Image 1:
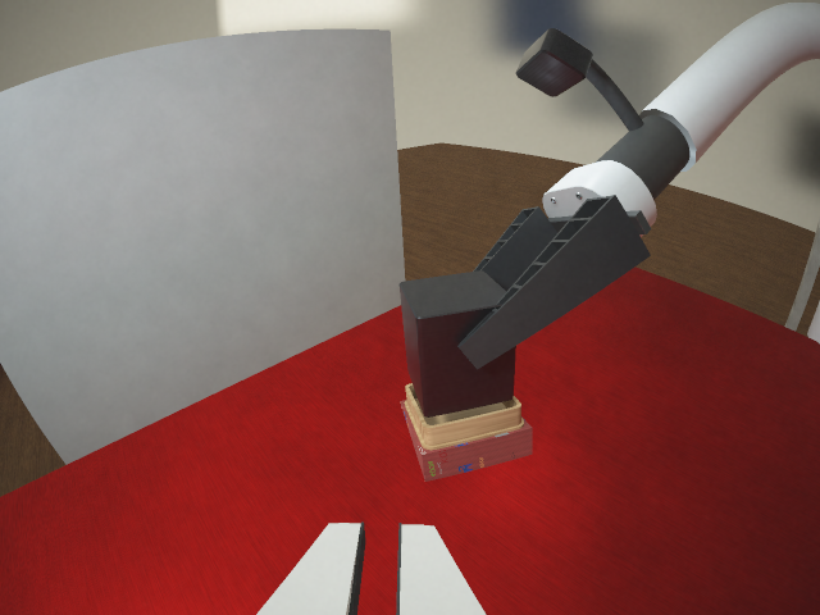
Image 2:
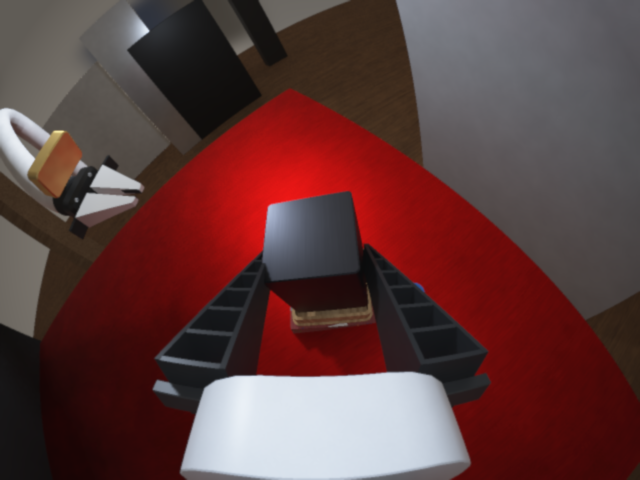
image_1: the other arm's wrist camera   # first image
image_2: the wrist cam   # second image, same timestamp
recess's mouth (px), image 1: x=459, y=395
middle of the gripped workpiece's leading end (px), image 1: x=457, y=384
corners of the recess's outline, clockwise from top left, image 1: x=408, y=385, x=485, y=370, x=518, y=405, x=427, y=426
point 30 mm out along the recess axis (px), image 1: x=457, y=354
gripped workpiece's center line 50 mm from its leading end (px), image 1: x=455, y=317
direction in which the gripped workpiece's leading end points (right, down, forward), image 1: [0.08, 0.91, 0.40]
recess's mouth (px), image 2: x=329, y=280
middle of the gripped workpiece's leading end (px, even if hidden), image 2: x=330, y=276
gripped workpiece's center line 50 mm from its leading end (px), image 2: x=314, y=247
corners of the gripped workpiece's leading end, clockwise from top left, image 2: x=298, y=250, x=361, y=241, x=367, y=305, x=296, y=312
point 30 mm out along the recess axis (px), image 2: x=327, y=265
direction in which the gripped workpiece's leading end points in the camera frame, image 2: [0.24, 0.50, 0.83]
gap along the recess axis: 8.1 mm
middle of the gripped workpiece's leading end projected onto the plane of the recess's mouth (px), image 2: x=330, y=280
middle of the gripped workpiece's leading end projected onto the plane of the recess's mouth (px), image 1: x=458, y=394
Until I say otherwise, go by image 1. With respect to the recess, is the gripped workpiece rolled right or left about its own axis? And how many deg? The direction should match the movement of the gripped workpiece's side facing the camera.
left, 2°
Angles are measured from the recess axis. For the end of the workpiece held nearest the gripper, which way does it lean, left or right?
right
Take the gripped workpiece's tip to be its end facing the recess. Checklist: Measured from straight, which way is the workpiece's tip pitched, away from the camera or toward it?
The tip is pitched 8° away from the camera.
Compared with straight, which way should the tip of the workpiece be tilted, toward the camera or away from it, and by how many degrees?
Toward the camera, 8°
